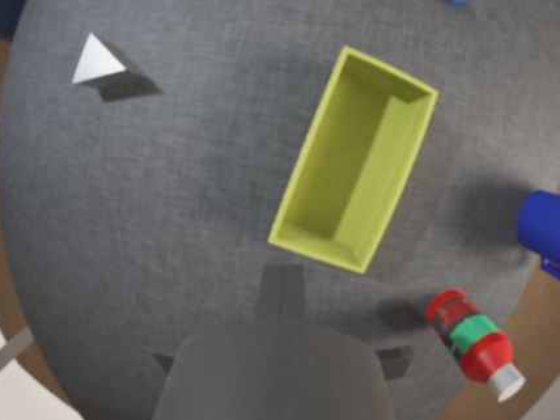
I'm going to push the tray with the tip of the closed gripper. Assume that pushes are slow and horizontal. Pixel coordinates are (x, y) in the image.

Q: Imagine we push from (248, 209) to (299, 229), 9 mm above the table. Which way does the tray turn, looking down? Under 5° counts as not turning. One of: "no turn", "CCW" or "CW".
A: CCW
